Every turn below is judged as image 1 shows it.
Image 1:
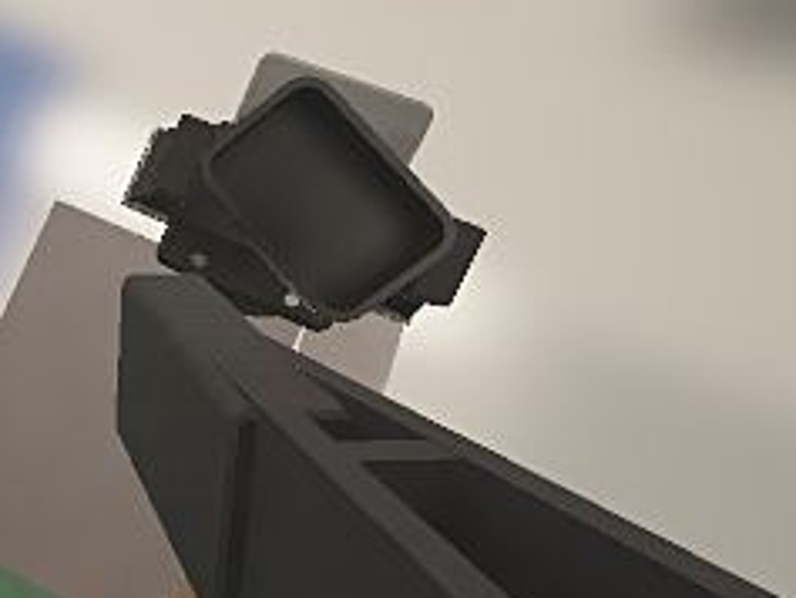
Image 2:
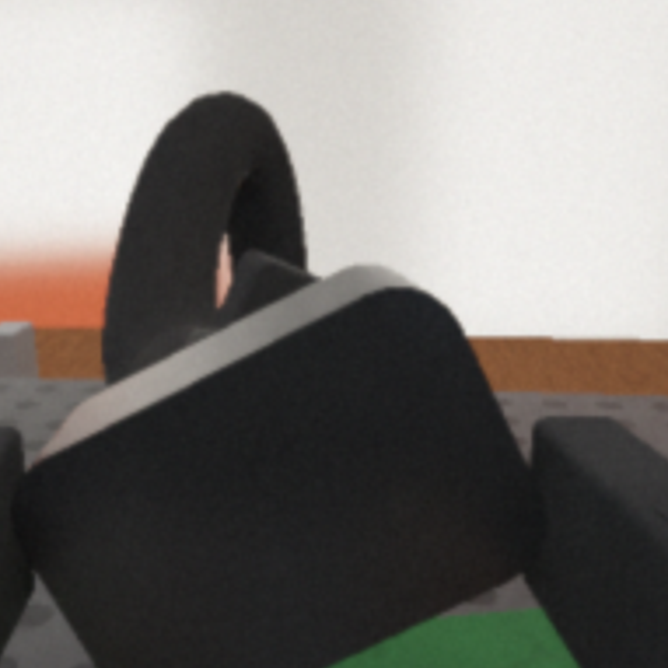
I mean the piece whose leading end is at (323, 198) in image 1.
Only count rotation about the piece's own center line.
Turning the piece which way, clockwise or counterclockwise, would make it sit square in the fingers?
counterclockwise
